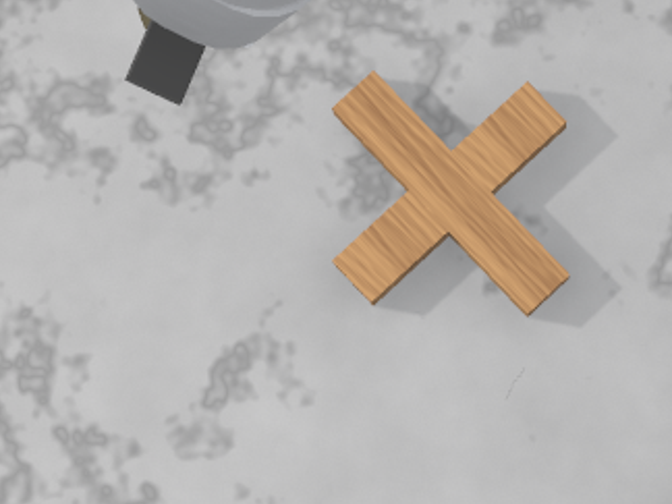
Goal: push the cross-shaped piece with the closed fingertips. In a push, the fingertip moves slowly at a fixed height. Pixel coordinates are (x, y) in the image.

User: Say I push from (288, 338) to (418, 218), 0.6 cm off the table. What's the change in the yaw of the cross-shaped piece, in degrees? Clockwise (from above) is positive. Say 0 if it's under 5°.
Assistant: 0
